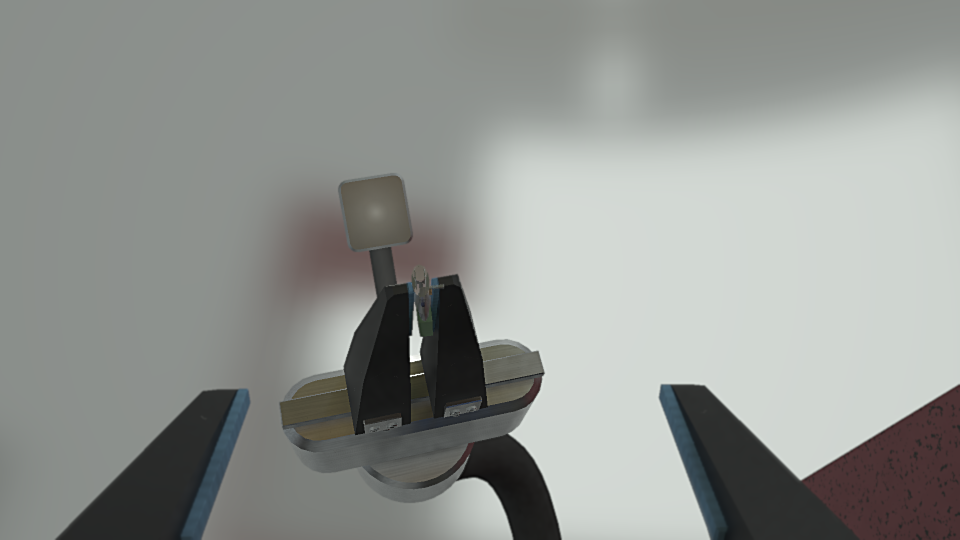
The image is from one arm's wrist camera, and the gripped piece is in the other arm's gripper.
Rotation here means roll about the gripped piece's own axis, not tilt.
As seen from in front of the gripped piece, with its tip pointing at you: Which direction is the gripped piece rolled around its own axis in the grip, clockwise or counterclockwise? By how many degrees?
clockwise, 6°
